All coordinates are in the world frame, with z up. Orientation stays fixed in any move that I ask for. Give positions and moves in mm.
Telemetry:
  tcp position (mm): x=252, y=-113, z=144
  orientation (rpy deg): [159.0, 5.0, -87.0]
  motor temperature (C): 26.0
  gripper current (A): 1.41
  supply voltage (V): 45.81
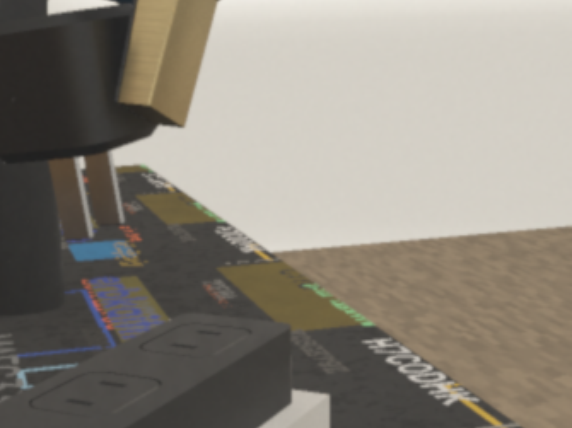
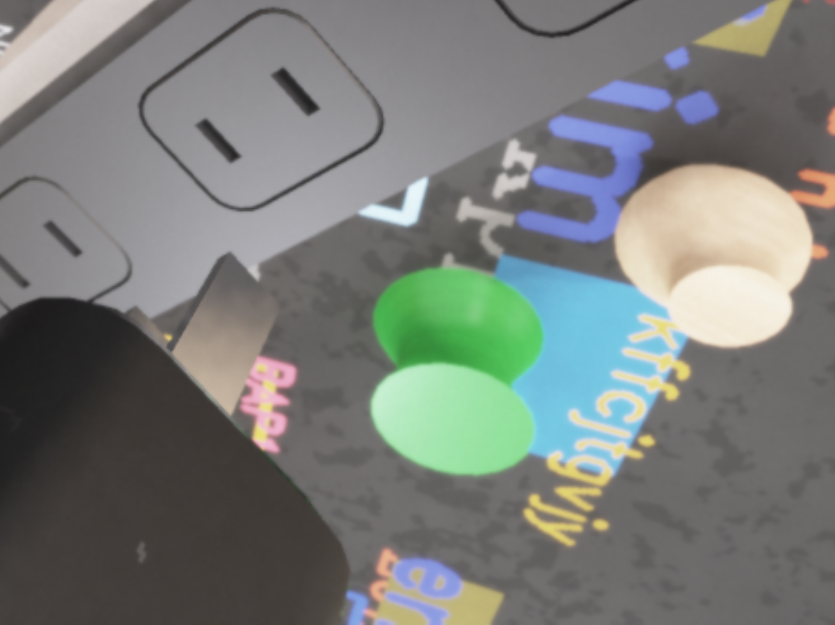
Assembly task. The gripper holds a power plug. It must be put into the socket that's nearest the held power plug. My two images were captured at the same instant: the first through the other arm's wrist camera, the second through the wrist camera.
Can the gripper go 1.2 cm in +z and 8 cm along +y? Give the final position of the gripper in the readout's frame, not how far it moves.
x=252, y=-33, z=156

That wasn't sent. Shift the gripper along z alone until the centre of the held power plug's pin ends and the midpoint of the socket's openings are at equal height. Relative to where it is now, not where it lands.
x=0, y=0, z=-35
